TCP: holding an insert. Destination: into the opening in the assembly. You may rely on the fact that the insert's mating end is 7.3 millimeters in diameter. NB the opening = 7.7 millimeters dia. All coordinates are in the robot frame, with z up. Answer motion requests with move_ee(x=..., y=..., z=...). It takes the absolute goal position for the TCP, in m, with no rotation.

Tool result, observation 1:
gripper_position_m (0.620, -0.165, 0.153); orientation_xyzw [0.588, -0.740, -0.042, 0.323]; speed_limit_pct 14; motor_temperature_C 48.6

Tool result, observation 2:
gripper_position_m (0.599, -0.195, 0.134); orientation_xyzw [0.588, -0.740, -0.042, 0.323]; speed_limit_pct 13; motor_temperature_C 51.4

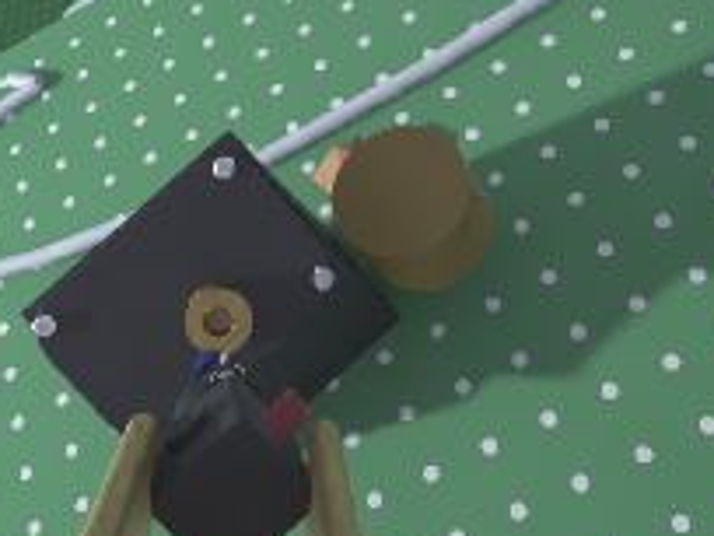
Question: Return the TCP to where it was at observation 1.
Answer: move_ee(x=0.620, y=-0.165, z=0.153)
